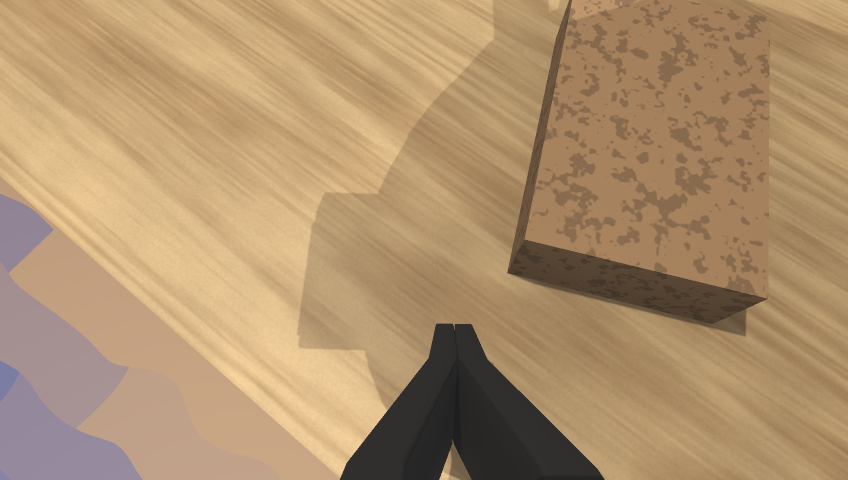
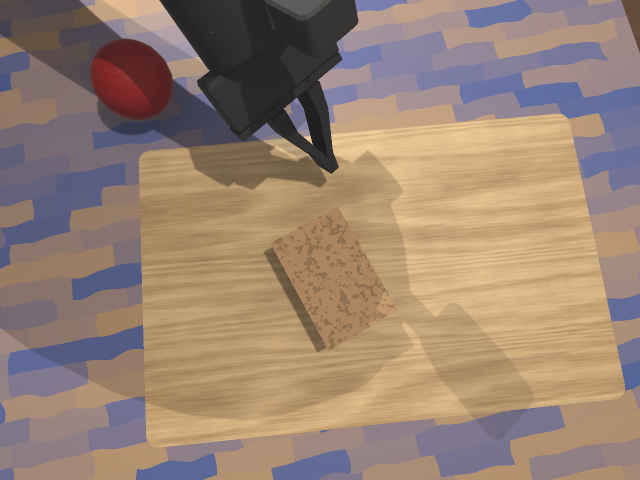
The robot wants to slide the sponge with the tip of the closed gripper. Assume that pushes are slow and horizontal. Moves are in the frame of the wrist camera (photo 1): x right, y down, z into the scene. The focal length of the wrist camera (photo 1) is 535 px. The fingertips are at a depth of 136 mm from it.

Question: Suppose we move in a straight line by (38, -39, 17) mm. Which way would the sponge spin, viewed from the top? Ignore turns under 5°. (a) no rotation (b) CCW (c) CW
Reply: a

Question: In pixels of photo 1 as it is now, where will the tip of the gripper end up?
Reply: (580, 215)
